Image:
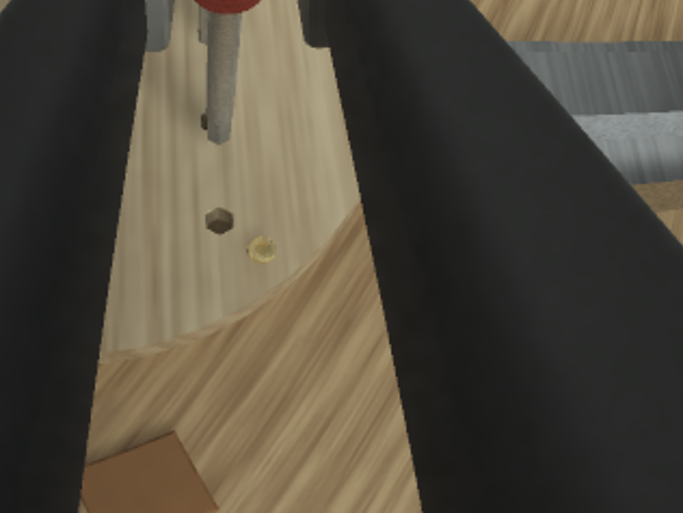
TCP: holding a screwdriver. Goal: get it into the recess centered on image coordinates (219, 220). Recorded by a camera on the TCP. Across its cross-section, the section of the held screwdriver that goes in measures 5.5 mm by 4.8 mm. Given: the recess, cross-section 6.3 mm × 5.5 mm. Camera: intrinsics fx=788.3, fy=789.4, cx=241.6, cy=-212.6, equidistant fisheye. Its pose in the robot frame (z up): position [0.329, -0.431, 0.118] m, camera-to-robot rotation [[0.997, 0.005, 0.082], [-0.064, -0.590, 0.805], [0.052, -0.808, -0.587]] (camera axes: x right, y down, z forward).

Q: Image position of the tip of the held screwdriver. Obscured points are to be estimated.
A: (218, 134)
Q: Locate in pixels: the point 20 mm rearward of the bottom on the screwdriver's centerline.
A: (220, 89)
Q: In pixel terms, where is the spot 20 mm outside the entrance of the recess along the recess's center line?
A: (222, 179)
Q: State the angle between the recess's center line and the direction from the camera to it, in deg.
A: 23
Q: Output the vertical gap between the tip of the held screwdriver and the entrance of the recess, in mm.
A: 4.1
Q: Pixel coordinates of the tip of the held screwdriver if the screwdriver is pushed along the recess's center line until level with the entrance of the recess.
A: (217, 143)
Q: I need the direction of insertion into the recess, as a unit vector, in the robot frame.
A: [0.00, 0.00, -1.00]
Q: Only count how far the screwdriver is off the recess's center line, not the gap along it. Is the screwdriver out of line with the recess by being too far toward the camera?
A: No
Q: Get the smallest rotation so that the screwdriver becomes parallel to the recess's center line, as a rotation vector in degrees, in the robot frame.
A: [-3, 0, 0]
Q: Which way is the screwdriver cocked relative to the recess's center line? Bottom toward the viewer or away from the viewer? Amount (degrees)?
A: 3° away
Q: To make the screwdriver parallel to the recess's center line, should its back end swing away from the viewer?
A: Yes
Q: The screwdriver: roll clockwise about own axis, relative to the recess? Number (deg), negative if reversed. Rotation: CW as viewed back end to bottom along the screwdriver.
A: 2
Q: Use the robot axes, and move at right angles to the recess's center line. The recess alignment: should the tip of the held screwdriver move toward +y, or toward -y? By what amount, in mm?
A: 18.4 mm -y
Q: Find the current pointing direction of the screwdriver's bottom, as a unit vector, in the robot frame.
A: [0.01, 0.06, -1.00]
